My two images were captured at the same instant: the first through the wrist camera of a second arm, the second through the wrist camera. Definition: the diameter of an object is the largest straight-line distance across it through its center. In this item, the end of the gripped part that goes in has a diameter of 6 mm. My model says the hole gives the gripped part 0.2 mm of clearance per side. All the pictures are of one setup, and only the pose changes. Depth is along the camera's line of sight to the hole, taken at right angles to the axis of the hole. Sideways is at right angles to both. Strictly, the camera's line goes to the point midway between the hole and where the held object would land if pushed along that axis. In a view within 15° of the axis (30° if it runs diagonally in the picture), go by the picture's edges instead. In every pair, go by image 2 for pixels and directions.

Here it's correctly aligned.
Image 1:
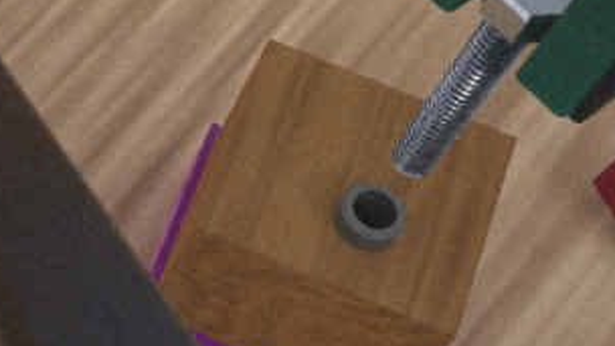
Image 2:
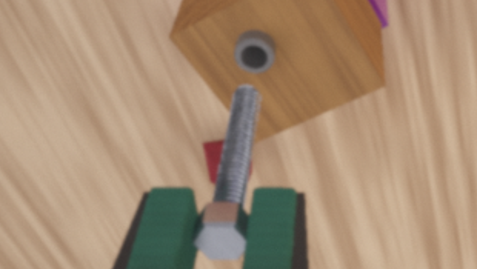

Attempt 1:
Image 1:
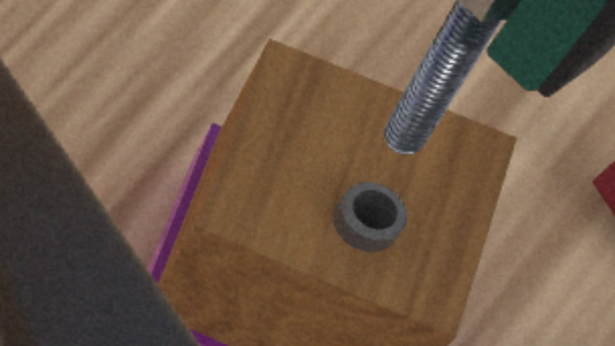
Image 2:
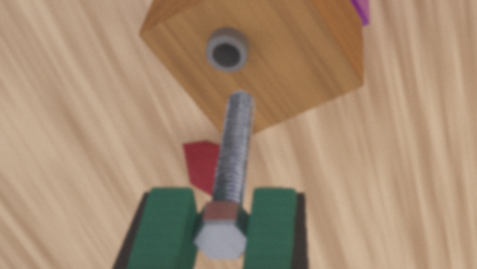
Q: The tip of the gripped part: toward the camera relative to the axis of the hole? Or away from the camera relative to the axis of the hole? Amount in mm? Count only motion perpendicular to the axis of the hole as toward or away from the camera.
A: away, 4 mm
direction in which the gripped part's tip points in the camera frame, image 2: [-0.04, -0.65, 0.76]

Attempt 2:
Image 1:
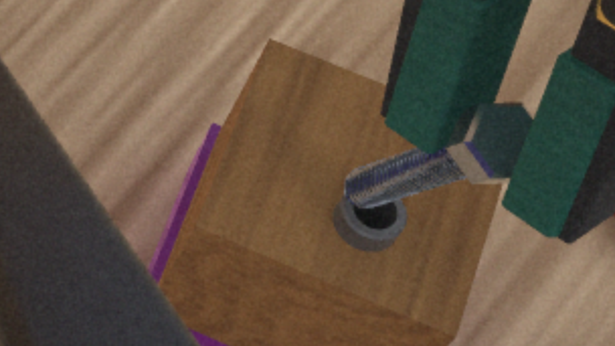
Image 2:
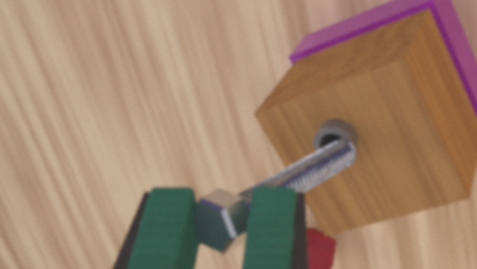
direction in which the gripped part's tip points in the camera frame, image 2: [0.52, -0.34, 0.79]

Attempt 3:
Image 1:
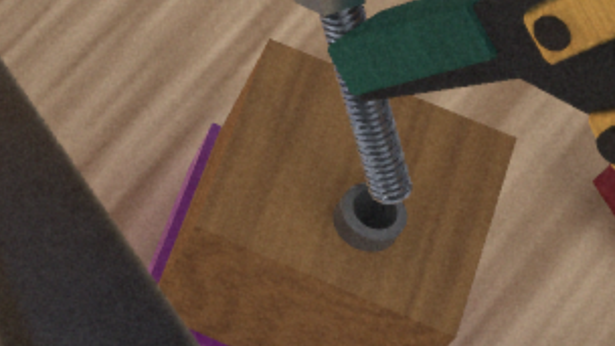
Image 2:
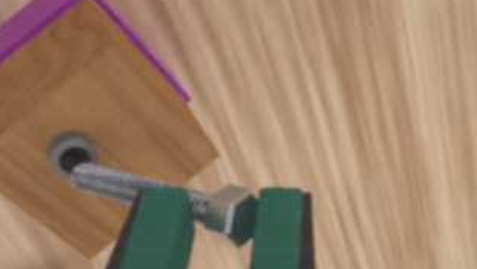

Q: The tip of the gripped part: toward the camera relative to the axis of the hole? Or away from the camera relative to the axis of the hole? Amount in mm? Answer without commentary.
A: away, 3 mm
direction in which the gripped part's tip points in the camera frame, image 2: [-0.84, -0.18, 0.51]

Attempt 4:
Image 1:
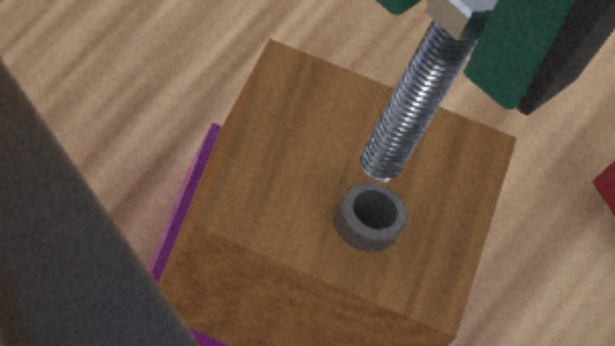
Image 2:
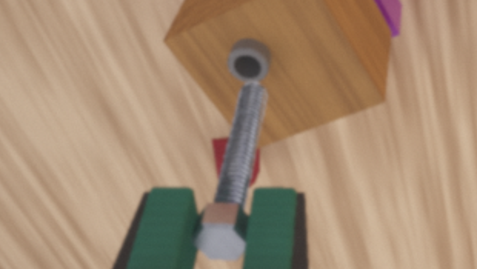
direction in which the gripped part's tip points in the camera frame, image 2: [0.03, -0.70, 0.71]
